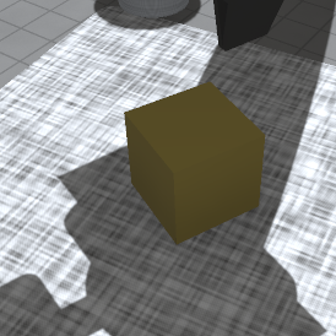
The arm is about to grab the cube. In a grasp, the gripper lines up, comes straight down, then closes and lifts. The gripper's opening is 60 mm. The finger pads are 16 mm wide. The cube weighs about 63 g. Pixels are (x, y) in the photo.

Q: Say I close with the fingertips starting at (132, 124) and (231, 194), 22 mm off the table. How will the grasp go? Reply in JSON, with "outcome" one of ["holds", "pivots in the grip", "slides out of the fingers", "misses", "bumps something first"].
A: {"outcome": "holds"}
